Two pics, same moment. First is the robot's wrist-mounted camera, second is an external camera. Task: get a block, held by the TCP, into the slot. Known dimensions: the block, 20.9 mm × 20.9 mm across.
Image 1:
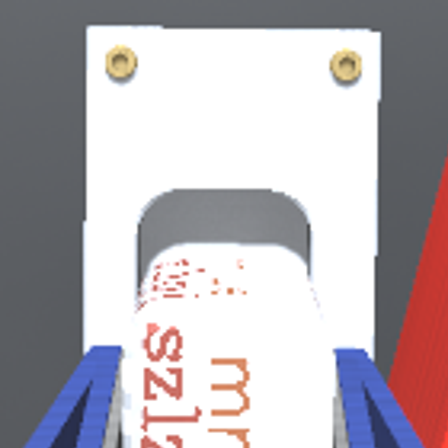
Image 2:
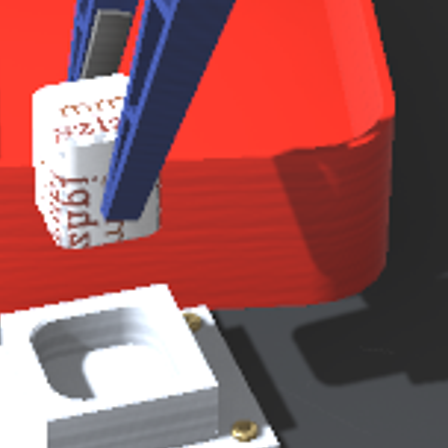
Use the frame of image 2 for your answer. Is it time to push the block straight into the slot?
Yes. It's lined up and straight, so slide it straight in.

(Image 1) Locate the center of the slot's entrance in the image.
(223, 280)

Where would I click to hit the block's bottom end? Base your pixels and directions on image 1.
(225, 343)

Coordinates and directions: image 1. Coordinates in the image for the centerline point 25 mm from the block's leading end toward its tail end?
(228, 423)

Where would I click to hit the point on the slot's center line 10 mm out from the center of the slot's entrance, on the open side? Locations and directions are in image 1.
(223, 299)

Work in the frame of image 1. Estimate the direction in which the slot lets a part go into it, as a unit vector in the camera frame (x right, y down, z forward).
[-0.03, -0.04, 1.00]

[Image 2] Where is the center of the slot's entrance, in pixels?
(107, 350)

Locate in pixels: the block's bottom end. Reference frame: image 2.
(98, 215)

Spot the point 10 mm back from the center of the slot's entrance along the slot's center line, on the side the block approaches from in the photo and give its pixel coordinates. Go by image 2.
(107, 311)

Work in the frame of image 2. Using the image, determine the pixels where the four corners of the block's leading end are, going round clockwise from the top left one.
(36, 196), (131, 179), (160, 233), (63, 252)

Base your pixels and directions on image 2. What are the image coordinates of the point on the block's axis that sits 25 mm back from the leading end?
(95, 108)

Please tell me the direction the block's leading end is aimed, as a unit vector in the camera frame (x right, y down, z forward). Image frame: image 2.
[-0.05, 0.81, 0.59]

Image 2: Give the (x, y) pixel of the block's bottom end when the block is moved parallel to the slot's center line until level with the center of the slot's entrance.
(101, 350)

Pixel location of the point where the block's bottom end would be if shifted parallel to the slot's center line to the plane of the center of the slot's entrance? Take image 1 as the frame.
(226, 272)
